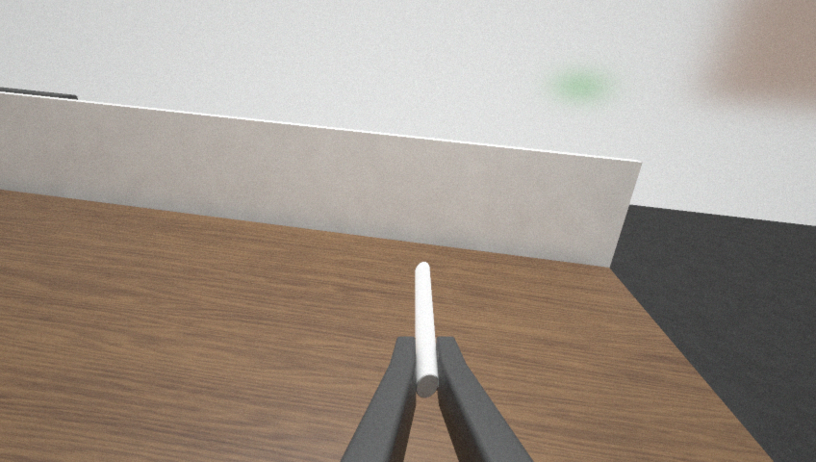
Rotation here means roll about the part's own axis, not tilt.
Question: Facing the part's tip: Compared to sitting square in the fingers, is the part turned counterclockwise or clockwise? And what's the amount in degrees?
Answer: 16.0° counterclockwise
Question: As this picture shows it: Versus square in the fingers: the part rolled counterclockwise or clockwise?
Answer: Clockwise
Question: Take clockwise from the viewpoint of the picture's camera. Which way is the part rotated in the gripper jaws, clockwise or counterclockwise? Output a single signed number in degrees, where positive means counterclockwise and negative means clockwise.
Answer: -16.0
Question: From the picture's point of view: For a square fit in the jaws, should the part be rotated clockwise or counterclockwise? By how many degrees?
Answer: 16.0° counterclockwise
